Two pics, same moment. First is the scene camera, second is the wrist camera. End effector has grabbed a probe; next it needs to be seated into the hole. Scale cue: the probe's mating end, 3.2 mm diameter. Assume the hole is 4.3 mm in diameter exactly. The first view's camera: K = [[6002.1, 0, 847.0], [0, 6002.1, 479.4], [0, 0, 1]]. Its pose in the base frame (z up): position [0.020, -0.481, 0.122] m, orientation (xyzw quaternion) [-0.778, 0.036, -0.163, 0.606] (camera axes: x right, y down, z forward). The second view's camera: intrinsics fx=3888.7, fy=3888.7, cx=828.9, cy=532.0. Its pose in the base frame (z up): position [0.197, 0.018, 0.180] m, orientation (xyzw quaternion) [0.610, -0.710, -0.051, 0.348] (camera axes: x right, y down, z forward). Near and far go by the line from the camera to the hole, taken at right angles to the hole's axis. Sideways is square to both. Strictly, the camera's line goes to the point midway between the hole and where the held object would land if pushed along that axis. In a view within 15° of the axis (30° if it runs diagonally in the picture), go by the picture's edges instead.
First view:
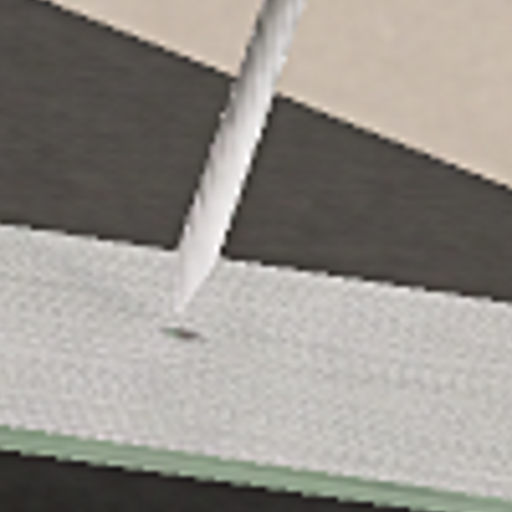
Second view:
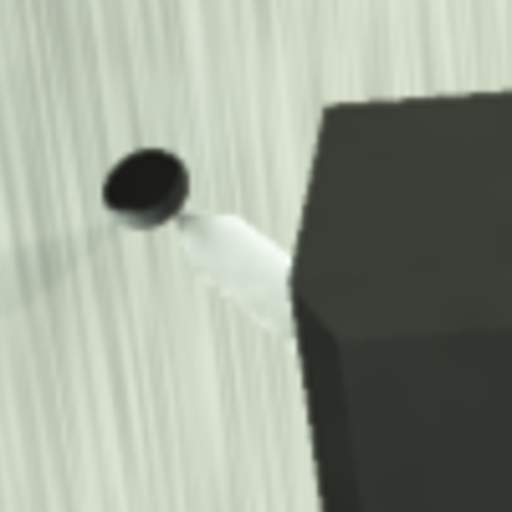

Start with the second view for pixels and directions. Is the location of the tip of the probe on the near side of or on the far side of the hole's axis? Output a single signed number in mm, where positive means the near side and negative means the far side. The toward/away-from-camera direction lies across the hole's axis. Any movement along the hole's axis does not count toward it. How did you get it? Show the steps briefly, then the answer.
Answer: The second view: tip at [179, 216], hole at [146, 189]
The first view: tip at [177, 312], hole at [180, 334]
Let g be the gap along the axis, d the offset away from the second view's camera, and s the offset to the right in the second view
s ≈ 0.5 mm
In the second view it looks 1.9 mm out along the axis: 0.52 g + 0.86 d = 1.9
In the first view it looks 1.7 mm out along the axis: 0.98 g - 0.12 d - 0.17 s = 1.7
Solving: g = 1.9 mm, d = 1.0 mm
So: -1.0

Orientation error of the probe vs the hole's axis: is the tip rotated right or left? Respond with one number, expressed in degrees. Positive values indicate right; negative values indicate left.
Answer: -8
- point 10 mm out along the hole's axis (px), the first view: [203, 212]
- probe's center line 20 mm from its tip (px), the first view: [256, 80]
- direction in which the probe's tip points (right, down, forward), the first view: [-0.34, 0.90, 0.28]
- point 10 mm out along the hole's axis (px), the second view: [213, 285]
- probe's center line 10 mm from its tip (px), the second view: [267, 284]
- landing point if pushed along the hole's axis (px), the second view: [167, 198]
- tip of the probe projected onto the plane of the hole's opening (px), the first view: [172, 335]

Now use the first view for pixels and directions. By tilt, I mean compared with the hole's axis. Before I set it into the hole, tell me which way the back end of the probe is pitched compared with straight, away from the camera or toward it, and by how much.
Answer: Toward the camera by 5°

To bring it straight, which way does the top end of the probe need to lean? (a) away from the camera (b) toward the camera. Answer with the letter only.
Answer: a
